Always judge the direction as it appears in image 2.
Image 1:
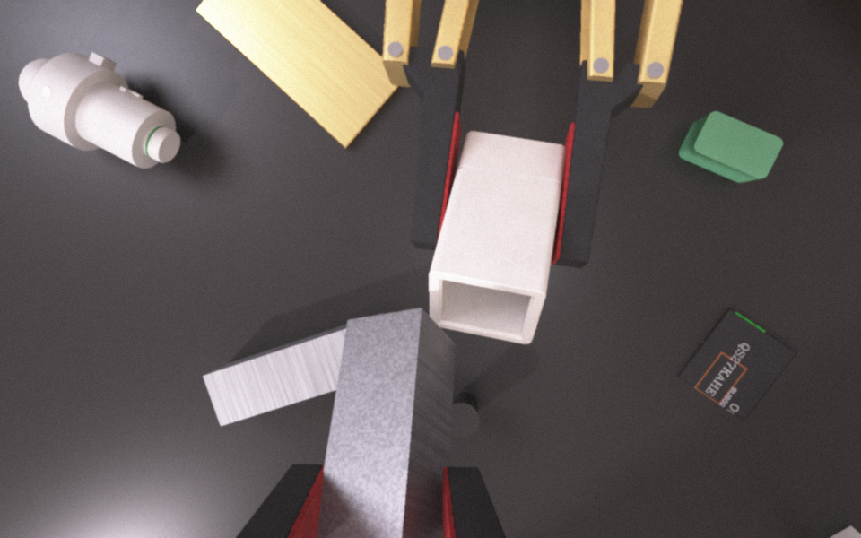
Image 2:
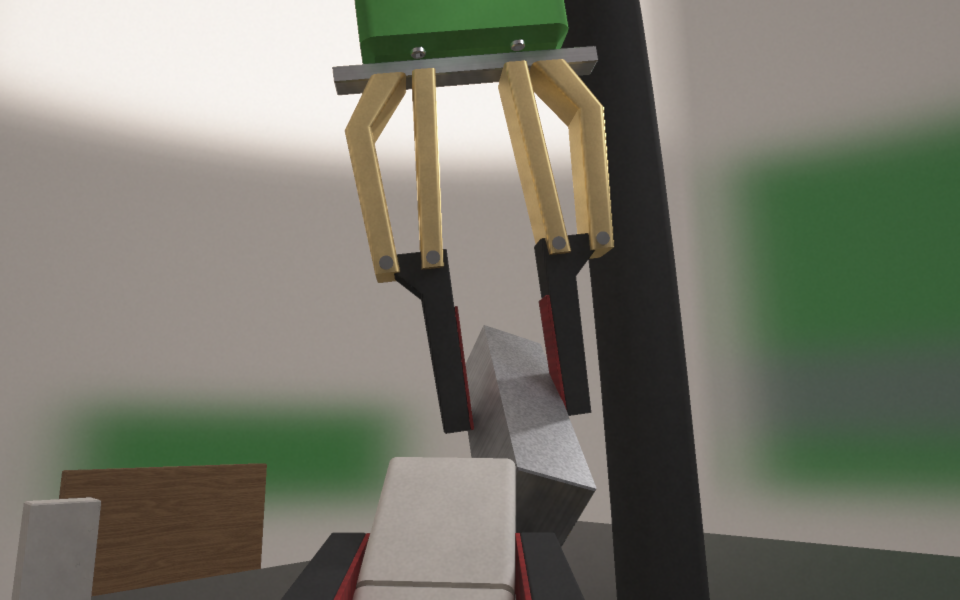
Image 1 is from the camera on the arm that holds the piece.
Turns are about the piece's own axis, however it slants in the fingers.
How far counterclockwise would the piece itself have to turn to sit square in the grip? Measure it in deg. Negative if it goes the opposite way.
26.3
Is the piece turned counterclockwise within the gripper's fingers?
no
